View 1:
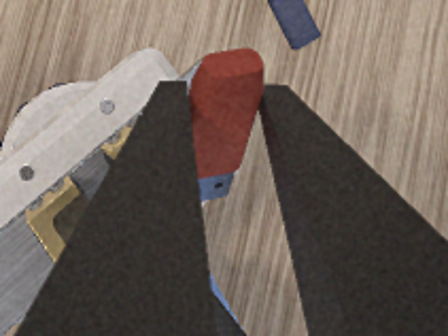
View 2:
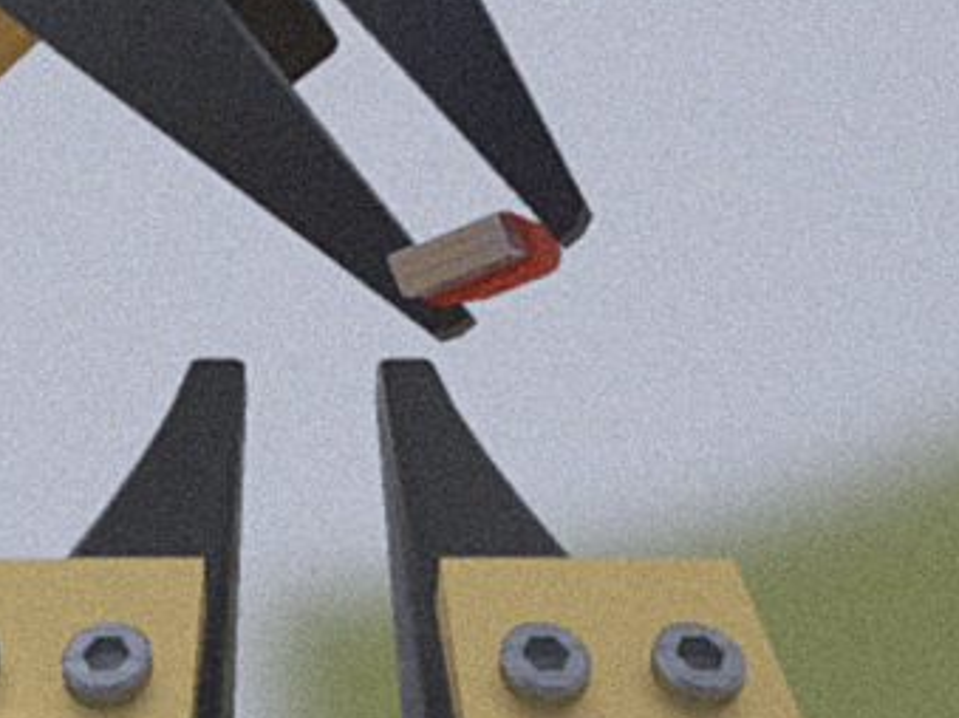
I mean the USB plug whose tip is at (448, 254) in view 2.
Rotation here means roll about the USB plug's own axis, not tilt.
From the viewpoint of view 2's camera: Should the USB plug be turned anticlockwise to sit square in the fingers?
yes
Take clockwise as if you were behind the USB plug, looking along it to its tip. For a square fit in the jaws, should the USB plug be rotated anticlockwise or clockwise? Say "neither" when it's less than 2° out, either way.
clockwise
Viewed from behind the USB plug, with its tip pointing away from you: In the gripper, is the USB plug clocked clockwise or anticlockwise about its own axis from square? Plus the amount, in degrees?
18° anticlockwise
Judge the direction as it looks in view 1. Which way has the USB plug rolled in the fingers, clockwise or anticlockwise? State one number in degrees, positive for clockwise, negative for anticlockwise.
-18
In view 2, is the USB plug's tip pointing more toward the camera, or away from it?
toward
